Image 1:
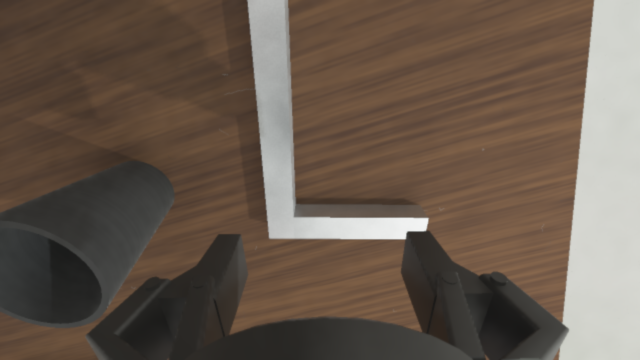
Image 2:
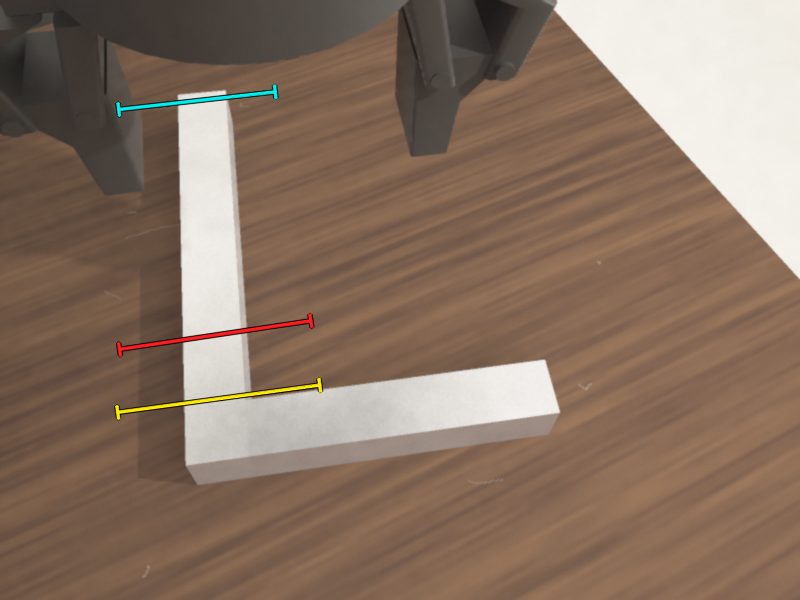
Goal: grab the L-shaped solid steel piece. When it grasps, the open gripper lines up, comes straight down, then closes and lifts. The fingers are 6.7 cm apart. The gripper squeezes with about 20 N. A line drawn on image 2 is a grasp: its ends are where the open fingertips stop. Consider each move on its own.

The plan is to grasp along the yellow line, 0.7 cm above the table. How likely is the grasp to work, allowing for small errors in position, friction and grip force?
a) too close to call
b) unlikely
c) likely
b

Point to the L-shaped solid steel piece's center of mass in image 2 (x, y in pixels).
(281, 319)

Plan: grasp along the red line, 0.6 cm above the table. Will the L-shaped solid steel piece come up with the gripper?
Yes
